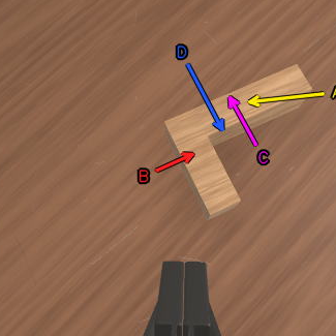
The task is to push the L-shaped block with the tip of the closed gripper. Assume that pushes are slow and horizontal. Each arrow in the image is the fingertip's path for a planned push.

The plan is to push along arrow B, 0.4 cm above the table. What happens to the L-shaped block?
It slides along with almost no turn.

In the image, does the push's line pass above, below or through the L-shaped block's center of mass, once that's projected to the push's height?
Through it

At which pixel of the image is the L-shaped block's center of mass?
(227, 134)

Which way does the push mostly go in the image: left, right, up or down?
right
